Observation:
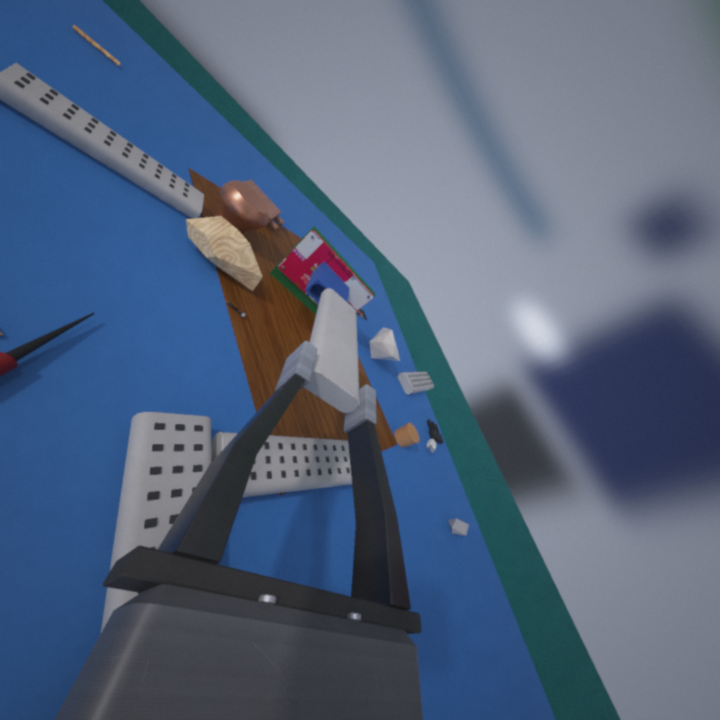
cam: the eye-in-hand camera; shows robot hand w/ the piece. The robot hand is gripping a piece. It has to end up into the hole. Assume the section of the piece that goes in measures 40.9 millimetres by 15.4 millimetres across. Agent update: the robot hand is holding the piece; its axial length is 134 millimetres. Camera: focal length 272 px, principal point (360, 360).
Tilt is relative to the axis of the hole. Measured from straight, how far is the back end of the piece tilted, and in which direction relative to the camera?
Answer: 6°, toward the camera
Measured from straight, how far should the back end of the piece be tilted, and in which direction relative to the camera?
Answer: 6°, away from the camera
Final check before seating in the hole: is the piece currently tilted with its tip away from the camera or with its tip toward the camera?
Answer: It is tilted with its tip 6° away from the camera.
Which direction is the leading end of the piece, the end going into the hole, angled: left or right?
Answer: left
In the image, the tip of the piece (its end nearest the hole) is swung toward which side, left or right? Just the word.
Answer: left
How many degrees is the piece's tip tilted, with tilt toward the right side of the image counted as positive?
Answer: -2°
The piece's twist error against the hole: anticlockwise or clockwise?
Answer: The twist error is anticlockwise.
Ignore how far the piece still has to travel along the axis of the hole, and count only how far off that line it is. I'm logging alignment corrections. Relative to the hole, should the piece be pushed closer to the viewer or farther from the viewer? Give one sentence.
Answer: It should be pushed farther from the viewer.
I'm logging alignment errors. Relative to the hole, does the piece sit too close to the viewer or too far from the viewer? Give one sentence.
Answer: It sits too close to the viewer.
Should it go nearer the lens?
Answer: No
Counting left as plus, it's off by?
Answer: -14.2 mm
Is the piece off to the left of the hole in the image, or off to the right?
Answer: It's off to the right.
